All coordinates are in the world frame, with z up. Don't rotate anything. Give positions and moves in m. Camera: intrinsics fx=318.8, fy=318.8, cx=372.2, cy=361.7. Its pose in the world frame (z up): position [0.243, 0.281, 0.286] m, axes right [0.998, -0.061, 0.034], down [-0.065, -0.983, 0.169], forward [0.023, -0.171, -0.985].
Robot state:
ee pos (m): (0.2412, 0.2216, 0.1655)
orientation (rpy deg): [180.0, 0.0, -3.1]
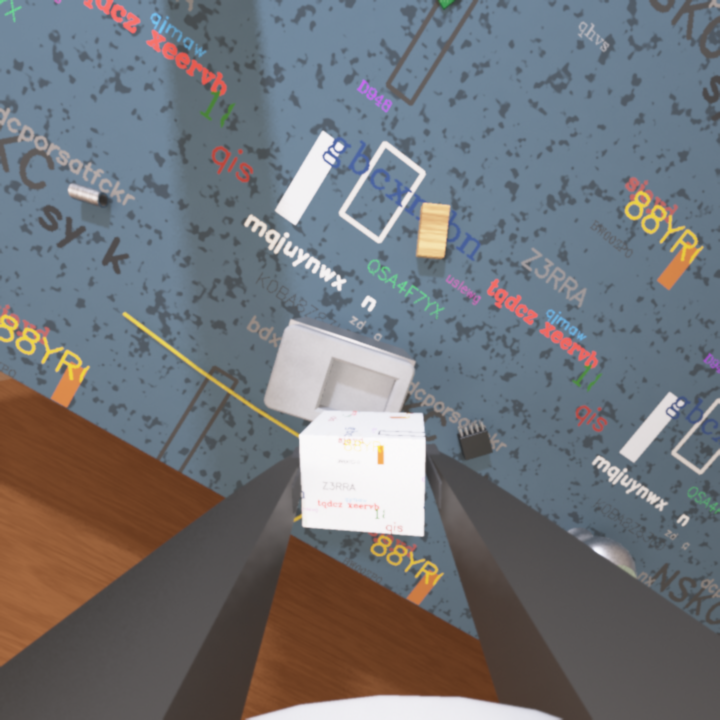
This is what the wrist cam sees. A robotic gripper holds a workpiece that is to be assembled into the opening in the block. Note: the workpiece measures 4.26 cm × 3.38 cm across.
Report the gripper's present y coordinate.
0.2216 m
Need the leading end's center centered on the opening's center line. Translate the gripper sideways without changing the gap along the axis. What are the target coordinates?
(0.2337, 0.2265, 0.1655)
